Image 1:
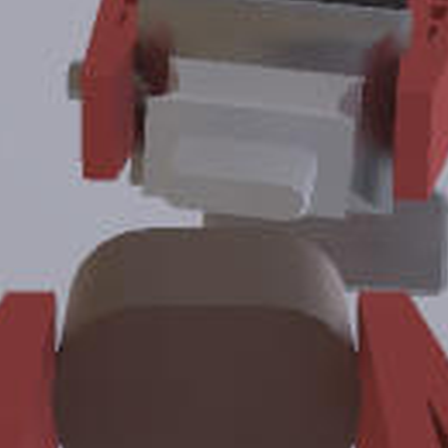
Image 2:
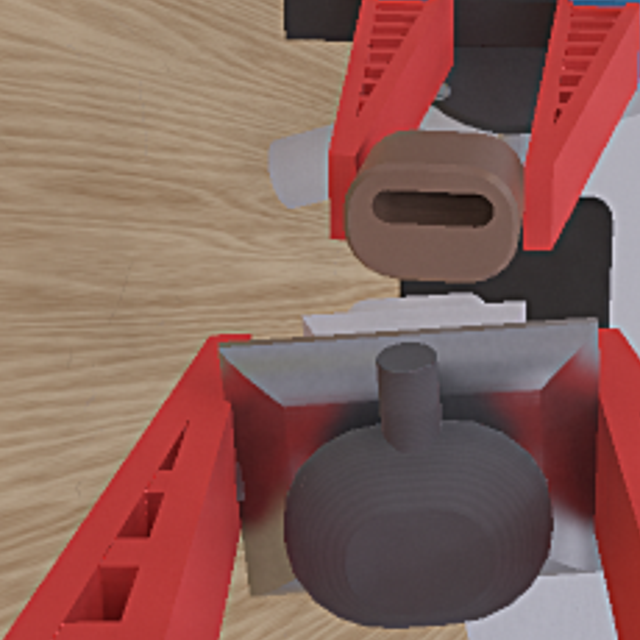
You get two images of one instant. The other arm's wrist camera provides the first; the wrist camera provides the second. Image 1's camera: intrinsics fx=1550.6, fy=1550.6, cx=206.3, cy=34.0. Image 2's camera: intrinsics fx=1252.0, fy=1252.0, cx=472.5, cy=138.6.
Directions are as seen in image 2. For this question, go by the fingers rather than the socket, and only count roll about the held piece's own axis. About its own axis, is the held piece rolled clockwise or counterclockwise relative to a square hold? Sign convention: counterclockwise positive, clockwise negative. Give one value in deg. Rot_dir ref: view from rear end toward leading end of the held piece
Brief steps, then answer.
Across its leading end, its midline runs from x=350, y=316 to x=482, y=308
Square in the fingers, that would run from x=350, y=313 to x=482, y=311
So it's rolled about 3° counterclockwise
Answer: 3

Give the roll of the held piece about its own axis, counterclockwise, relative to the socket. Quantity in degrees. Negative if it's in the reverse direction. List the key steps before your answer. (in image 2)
Across its leading end, its midline runs from x=350, y=316 to x=482, y=308
Matched to the socket, that would run from x=350, y=313 to x=482, y=311
So it's rolled about 3° counterclockwise
Answer: 3

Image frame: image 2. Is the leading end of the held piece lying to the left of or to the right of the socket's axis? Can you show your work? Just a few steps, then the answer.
Leading end at x=416, y=312, socket at x=432, y=208
Gap along the axis ≈ 30.3 mm
Pushed straight in, it lands at x=448, y=218
Its miss has a component of 18.5 px right
Scale that way ≈ 6.94 px/mm
Offset = 18.5 / 6.94 = 2.7 mm
Answer: Right

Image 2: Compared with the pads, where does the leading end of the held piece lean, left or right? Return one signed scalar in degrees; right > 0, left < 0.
0

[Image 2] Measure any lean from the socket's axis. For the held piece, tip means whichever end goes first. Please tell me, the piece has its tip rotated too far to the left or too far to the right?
Too far to the left.

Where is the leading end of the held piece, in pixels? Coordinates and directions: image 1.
x=232, y=197

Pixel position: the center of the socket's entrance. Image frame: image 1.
x=211, y=339

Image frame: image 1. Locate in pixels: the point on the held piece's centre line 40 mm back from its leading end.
x=274, y=80

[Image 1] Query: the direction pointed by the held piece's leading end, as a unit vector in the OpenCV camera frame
[-0.16, 0.30, -0.94]

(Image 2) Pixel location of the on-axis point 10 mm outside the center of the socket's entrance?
x=422, y=235

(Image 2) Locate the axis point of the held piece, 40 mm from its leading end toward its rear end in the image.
x=418, y=511

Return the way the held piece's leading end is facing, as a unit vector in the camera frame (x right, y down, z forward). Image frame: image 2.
[-0.05, -0.32, 0.94]

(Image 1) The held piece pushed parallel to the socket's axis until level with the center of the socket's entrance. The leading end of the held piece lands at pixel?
x=236, y=325
